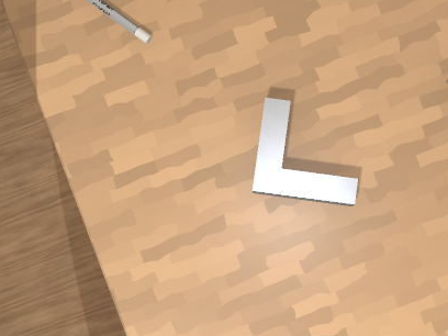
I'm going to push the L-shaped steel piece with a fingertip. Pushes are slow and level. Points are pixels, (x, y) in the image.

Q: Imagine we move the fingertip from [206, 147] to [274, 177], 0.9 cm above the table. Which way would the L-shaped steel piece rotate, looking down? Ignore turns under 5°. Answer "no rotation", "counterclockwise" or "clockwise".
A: counterclockwise
